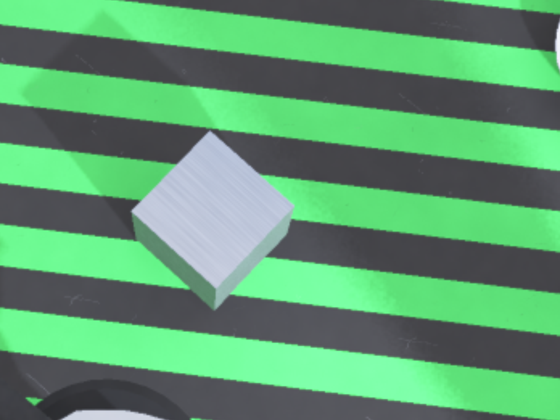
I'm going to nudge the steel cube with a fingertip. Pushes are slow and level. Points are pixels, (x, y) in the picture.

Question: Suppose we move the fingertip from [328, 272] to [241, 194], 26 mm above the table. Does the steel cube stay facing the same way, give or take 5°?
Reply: No
